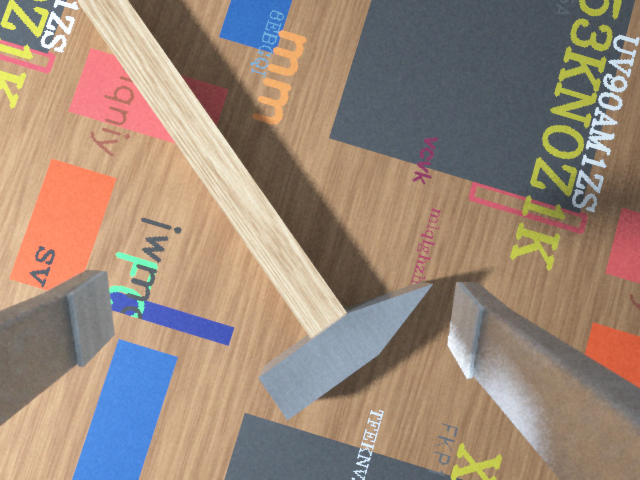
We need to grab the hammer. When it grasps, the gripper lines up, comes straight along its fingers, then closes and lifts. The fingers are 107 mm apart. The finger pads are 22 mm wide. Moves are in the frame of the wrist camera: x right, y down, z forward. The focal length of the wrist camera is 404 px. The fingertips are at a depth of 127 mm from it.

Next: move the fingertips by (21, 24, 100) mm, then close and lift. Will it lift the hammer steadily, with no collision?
No

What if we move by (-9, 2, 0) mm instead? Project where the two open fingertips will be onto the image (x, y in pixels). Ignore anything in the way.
(82, 308) and (422, 318)

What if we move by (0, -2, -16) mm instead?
(81, 306) and (470, 318)
